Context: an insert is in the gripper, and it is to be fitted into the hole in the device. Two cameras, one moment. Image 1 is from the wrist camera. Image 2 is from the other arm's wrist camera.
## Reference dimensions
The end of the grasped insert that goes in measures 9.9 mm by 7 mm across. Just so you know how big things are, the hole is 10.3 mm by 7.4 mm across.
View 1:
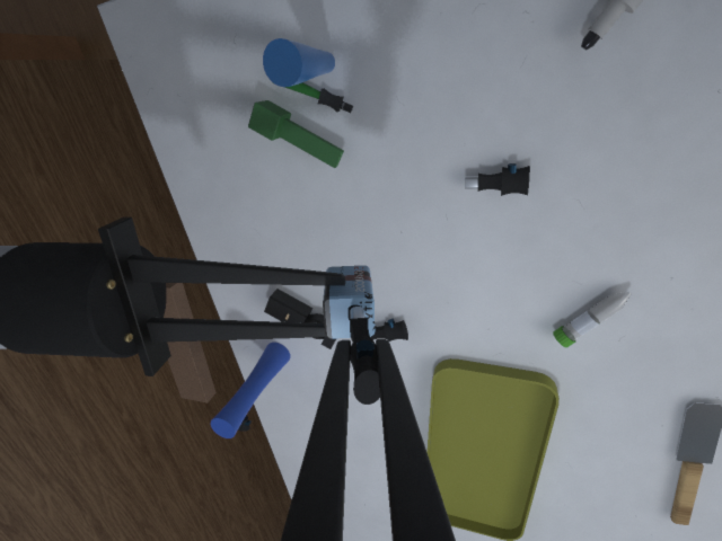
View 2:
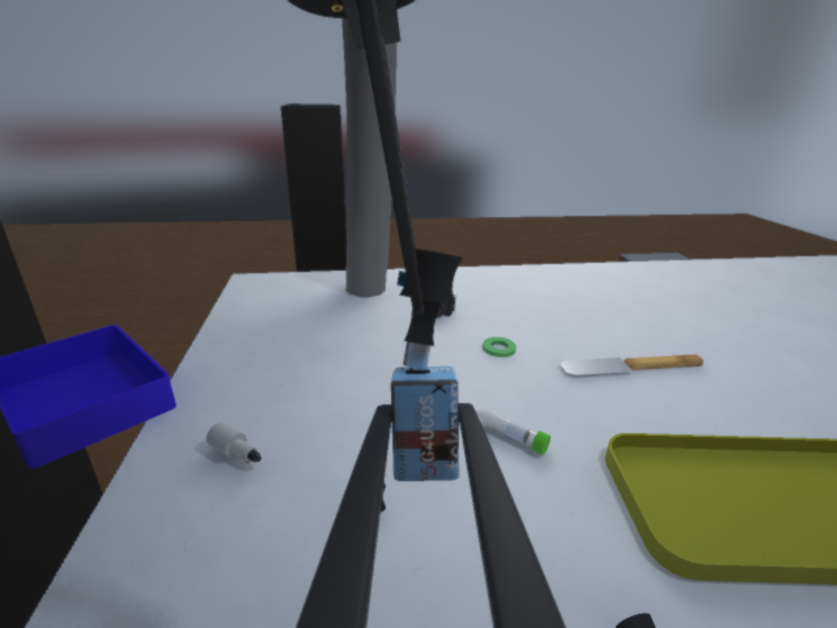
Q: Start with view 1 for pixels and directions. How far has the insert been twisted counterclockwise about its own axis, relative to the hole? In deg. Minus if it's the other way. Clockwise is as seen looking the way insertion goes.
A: 0
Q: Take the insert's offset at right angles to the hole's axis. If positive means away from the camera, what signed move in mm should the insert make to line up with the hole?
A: +1.1 mm
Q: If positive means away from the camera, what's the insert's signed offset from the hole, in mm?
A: -1.1 mm
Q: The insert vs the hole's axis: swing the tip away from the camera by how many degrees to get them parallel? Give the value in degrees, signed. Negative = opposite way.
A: 11
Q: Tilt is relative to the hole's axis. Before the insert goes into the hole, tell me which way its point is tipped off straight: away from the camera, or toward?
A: Toward
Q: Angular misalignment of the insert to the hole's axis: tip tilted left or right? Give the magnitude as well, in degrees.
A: Left, 4°
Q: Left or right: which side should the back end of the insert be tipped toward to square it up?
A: Left
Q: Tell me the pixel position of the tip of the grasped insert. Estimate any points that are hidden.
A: x=357, y=313
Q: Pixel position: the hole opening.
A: x=355, y=313
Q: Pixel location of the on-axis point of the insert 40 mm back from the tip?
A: x=366, y=376
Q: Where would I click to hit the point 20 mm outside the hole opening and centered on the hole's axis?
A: x=356, y=335
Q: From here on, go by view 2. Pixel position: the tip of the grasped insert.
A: x=414, y=366
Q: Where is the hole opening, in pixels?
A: x=417, y=371
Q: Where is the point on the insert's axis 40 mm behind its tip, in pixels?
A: x=432, y=268
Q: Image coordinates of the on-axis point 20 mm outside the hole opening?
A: x=416, y=322
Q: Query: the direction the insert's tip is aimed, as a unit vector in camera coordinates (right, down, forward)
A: [-0.17, 0.98, 0.05]
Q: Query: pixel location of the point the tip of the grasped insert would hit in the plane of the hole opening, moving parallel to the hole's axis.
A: x=414, y=371
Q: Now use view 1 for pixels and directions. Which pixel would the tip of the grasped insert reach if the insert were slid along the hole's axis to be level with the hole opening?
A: x=357, y=311
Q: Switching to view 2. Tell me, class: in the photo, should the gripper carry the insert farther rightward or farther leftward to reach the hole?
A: It should carry it farther rightward.
